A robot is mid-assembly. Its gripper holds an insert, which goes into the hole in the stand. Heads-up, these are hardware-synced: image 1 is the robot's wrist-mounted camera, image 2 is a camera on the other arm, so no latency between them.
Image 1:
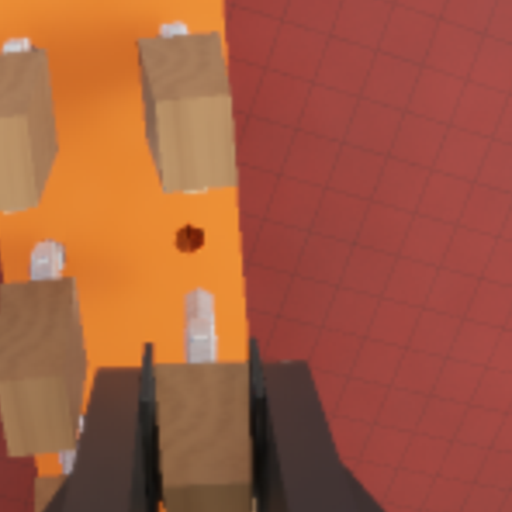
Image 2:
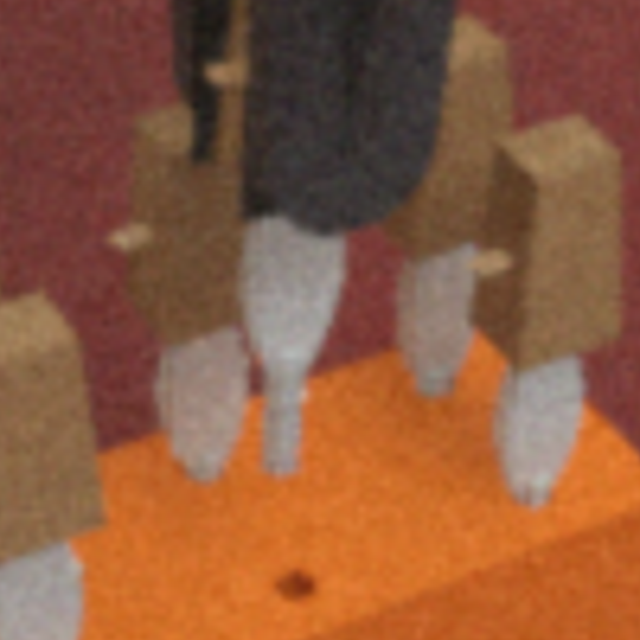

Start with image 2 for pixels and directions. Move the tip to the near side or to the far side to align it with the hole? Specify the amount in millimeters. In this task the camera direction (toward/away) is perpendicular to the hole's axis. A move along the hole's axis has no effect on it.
0.7 mm to the far side
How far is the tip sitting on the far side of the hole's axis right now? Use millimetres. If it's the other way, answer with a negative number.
-0.7
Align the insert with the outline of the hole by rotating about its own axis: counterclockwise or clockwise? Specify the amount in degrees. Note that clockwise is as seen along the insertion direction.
Unclear from this view: somewhere between 13.0° clockwise and 17.0° counterclockwise. I'd look again from closer, or from another side.
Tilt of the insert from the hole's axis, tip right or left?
left
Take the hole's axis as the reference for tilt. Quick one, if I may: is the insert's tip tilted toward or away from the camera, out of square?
Toward
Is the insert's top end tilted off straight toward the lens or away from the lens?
Away from the lens, 5.4 degrees.
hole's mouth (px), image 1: [189, 239]
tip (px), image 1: [198, 301]
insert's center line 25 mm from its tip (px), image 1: [201, 378]
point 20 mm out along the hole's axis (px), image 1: [200, 296]
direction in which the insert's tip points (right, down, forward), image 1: [-0.09, -0.27, 0.96]
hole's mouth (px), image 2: [294, 583]
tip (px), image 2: [279, 465]
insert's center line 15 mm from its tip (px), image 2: [287, 343]
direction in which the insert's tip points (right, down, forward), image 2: [-0.03, 0.82, 0.58]
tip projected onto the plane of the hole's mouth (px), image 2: [279, 588]
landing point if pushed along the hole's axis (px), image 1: [189, 251]
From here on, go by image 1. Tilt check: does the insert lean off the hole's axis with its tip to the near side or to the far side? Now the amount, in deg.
5.3° to the far side
